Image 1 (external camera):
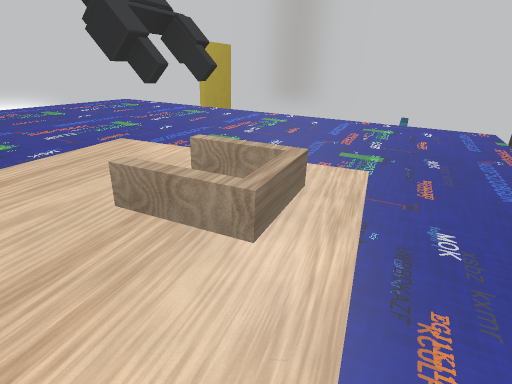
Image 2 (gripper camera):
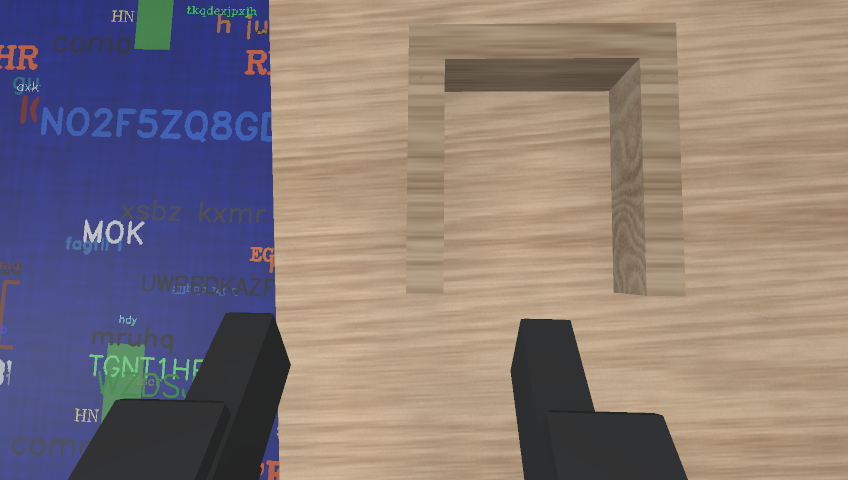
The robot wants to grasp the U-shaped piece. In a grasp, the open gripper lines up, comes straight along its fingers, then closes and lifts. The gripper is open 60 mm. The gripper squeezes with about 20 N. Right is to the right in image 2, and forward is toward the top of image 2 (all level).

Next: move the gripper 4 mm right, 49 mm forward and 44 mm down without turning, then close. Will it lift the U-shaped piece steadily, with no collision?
No

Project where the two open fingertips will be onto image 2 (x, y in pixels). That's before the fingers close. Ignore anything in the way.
(337, 185) and (502, 187)
